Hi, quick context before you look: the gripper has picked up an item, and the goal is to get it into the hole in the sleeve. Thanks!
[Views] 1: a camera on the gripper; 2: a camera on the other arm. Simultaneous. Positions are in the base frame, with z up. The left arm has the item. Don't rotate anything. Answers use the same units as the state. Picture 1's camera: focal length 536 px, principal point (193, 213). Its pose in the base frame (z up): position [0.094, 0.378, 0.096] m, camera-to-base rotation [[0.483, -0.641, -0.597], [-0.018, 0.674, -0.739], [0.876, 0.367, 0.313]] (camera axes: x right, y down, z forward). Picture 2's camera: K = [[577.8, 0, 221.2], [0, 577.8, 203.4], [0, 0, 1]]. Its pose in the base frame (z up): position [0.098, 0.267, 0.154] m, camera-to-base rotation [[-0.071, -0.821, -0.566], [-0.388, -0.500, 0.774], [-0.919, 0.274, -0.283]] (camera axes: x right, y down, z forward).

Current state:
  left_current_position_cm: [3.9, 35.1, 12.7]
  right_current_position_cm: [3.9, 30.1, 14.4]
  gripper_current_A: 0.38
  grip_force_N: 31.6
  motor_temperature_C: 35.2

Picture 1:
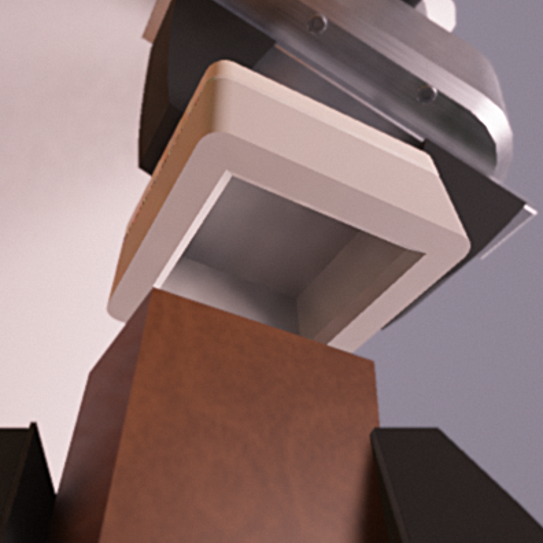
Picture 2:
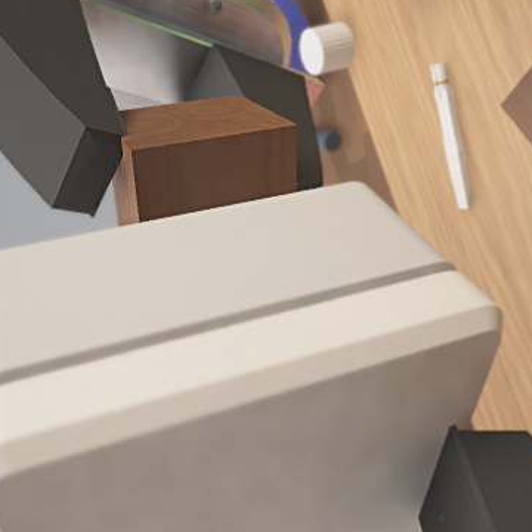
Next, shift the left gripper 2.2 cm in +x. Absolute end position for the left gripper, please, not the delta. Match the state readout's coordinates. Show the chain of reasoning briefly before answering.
Now at [3.9, 35.1, 12.7]
Move by [2.2, 0.0, 0.0]
x: 3.9 + 2.2 = 6.1
y: 35.1 + 0.0 = 35.1
z: 12.7 + 0.0 = 12.7
=> [6.1, 35.1, 12.7]
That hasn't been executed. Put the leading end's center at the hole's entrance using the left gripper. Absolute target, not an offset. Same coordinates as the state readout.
[3.5, 32.8, 14.1]
